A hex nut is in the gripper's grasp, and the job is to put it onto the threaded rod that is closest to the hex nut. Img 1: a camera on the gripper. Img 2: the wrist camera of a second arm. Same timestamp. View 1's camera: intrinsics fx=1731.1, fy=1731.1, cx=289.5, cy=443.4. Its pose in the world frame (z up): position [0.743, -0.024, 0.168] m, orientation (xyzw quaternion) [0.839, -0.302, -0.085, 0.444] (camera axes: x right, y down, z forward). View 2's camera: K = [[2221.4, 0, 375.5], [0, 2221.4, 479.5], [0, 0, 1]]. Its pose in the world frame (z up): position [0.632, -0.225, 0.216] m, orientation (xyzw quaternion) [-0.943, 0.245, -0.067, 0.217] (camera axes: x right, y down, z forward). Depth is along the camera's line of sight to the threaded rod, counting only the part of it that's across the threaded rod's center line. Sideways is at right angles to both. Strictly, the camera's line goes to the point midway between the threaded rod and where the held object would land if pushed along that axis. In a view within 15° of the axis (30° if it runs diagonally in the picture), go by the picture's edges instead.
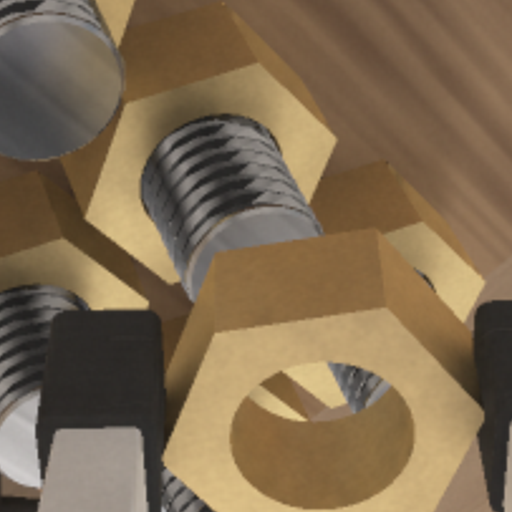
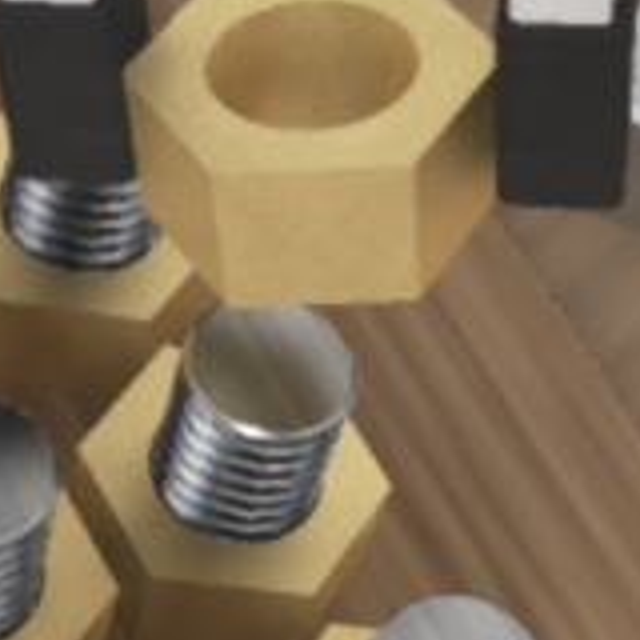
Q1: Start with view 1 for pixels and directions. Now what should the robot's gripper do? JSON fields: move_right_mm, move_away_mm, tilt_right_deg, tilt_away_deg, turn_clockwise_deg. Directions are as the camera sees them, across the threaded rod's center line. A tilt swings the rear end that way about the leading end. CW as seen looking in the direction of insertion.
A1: {"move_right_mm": -1.4, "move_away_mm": 3.5, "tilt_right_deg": 13, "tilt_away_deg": 13, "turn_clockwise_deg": 0}
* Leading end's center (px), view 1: [316, 352]
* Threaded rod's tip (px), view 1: [258, 269]
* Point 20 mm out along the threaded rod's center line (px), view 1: [321, 394]
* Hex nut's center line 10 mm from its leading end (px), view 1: [320, 414]
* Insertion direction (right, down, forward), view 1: [-0.32, -0.67, 0.67]
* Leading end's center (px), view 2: [322, 199]
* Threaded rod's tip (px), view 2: [271, 363]
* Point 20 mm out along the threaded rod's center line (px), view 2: [319, 219]
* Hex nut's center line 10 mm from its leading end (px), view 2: [314, 100]
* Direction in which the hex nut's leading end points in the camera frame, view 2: [0.04, 0.68, 0.73]
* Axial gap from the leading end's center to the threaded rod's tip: 18 mm
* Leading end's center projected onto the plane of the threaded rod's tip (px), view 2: [279, 330]
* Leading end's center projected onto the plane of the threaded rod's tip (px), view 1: [259, 240]

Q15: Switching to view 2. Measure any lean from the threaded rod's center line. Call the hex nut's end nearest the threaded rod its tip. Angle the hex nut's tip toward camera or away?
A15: away

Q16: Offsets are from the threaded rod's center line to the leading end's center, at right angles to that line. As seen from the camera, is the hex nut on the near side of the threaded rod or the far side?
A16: far

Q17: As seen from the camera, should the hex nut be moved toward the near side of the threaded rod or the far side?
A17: near

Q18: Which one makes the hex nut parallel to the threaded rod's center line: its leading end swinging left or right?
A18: Left

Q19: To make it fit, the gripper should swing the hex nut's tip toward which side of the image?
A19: Left
